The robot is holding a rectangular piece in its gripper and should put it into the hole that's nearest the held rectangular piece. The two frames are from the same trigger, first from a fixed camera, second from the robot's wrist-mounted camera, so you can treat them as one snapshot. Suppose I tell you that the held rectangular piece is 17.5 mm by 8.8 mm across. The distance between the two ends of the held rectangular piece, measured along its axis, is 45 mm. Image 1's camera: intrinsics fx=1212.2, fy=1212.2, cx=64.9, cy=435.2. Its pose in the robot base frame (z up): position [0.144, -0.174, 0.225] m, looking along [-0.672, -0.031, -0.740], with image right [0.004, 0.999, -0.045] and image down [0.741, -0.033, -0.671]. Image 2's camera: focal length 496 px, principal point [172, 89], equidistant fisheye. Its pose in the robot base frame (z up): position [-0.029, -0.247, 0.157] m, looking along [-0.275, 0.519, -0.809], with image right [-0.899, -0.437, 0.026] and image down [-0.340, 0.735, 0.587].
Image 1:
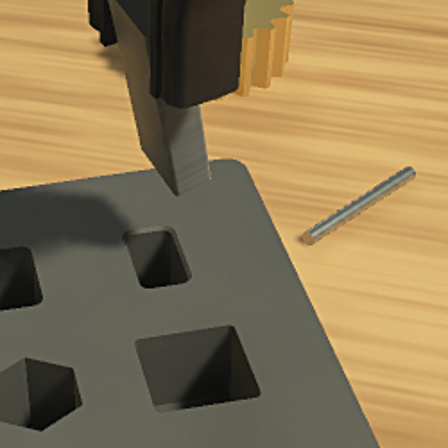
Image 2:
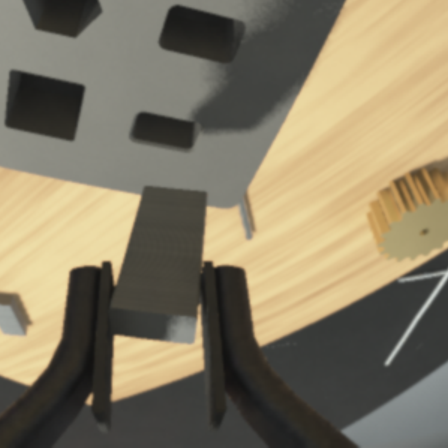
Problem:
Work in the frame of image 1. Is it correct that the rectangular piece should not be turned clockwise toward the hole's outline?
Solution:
No
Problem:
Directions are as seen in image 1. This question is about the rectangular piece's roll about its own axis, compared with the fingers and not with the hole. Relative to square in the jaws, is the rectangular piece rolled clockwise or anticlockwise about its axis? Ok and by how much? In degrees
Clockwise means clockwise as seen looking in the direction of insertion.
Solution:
2° clockwise
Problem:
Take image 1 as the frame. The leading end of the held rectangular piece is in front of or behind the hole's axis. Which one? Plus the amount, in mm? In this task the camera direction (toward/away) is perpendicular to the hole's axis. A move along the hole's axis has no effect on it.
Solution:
4.4 mm behind
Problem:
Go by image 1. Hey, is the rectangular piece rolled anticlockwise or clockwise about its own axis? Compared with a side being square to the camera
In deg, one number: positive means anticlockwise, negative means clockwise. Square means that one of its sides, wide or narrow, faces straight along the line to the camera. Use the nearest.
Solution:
+20
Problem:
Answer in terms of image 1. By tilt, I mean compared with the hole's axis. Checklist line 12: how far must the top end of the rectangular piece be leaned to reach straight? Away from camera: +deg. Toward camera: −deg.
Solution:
14°
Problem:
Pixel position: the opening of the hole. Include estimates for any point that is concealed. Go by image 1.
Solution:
[156, 256]
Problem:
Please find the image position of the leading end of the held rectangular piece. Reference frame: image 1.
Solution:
[175, 162]
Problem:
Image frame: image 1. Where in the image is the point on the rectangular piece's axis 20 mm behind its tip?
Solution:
[163, 96]
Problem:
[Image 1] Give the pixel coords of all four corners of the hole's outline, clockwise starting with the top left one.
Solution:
[123, 233], [169, 226], [190, 280], [141, 287]
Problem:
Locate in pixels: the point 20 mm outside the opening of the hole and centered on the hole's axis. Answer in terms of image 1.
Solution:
[157, 184]
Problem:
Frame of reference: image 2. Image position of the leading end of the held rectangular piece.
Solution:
[174, 201]
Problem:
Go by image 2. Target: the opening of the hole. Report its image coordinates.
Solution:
[166, 132]
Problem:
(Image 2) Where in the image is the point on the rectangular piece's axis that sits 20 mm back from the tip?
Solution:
[166, 248]
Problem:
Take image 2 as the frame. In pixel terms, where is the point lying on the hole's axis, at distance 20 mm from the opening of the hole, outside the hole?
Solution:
[167, 181]
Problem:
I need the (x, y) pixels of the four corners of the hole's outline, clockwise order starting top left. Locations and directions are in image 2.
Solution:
[138, 112], [203, 125], [192, 151], [129, 139]
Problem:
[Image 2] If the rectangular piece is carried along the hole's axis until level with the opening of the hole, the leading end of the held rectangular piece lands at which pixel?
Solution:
[172, 146]
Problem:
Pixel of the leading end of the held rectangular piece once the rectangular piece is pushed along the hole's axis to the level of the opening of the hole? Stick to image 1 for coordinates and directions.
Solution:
[173, 243]
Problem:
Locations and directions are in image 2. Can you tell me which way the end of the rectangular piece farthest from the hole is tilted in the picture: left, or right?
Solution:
Left
